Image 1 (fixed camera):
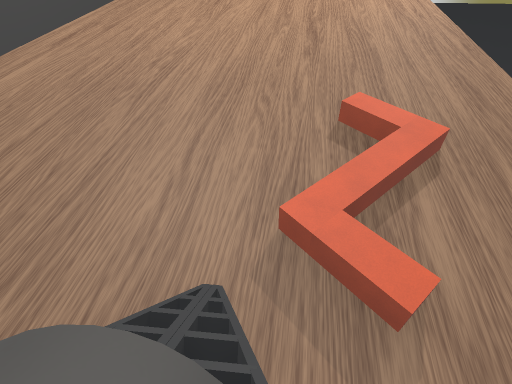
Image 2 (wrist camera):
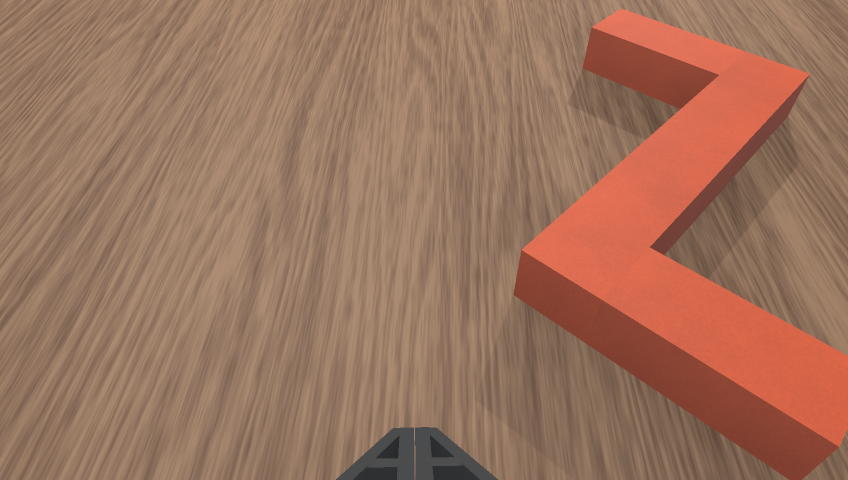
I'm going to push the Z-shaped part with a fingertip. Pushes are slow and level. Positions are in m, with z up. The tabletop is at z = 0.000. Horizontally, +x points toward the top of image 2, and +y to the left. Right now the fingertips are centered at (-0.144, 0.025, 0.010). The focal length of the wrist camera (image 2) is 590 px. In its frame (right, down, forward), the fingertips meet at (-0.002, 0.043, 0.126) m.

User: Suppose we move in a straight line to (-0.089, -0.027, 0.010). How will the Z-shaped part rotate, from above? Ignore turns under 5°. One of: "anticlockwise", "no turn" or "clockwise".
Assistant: no turn
